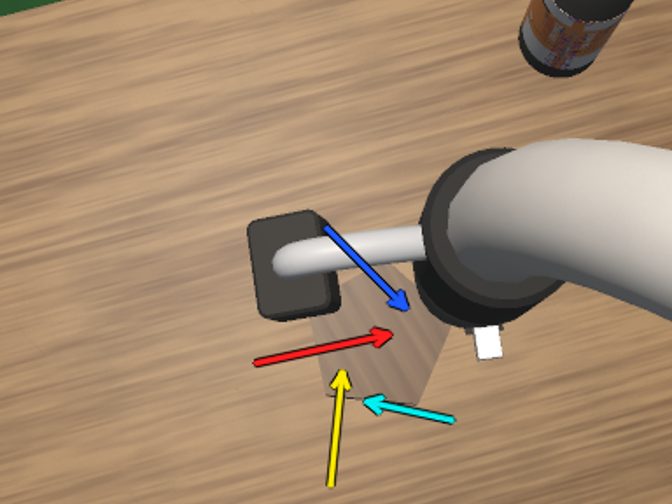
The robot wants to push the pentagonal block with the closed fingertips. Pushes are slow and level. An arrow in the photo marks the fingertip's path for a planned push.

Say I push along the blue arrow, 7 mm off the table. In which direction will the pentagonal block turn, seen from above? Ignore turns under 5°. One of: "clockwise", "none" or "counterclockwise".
clockwise
